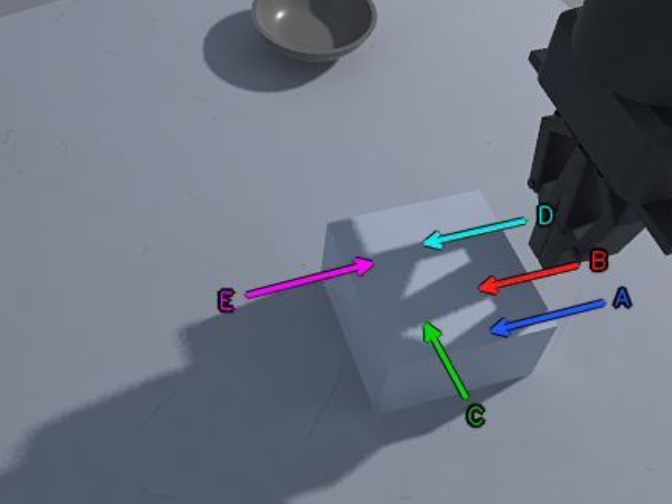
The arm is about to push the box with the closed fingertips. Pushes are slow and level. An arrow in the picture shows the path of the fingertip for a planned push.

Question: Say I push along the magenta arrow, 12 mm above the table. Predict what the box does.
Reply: It slides, and turns clockwise by about 15° (seen from above).
